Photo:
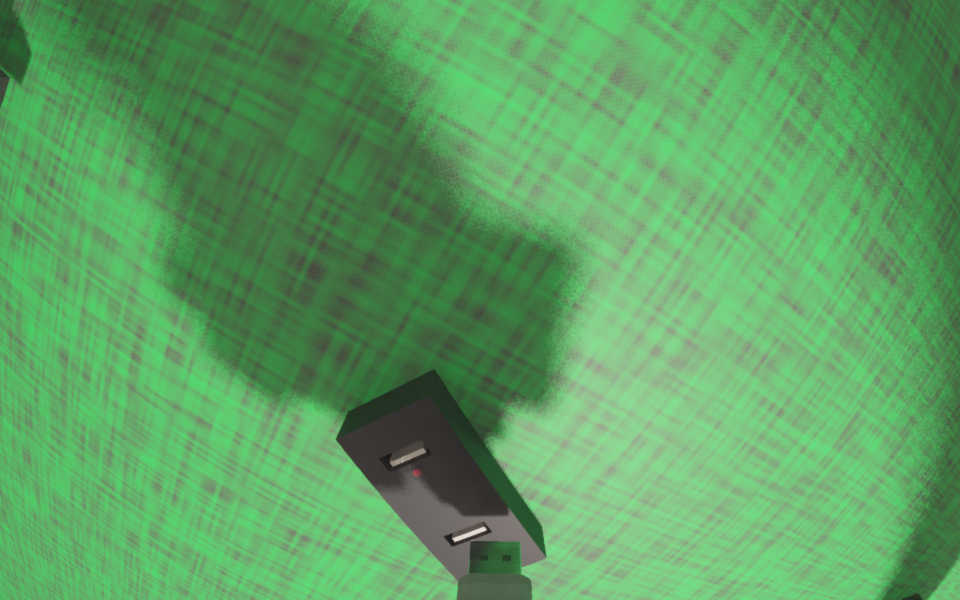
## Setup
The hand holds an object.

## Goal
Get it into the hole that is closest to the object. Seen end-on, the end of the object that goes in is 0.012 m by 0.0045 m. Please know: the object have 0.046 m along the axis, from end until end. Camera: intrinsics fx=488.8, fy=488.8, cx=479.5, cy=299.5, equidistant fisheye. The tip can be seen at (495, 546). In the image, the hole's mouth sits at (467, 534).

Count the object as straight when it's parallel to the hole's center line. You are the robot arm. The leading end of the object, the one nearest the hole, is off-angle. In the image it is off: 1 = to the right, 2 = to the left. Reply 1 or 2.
1

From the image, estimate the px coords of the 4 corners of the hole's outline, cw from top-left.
(442, 536), (483, 521), (492, 532), (452, 546)

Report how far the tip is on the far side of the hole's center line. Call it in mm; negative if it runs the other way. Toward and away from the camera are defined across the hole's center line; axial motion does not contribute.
-5

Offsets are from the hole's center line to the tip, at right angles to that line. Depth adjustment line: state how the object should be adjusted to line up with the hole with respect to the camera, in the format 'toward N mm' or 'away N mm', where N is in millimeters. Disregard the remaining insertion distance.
away 5 mm

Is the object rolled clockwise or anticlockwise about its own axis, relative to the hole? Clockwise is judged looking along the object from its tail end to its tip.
clockwise

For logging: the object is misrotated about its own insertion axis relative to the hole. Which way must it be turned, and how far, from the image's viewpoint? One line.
counterclockwise 29 degrees

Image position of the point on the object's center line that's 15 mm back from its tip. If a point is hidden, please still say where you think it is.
(494, 594)

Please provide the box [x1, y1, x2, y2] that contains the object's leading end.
[470, 539, 520, 552]

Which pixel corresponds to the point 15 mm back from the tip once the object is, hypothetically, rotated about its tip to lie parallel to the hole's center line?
(496, 593)

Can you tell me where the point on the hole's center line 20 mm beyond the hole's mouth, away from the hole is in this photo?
(465, 592)

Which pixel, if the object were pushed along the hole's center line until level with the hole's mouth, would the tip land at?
(494, 522)

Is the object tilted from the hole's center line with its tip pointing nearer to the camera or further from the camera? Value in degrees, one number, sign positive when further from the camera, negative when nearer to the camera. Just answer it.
-1

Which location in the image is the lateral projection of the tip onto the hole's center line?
(466, 558)

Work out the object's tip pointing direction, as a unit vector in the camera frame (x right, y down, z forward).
[0.03, -0.33, 0.94]

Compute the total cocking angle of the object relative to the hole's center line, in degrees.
2 degrees
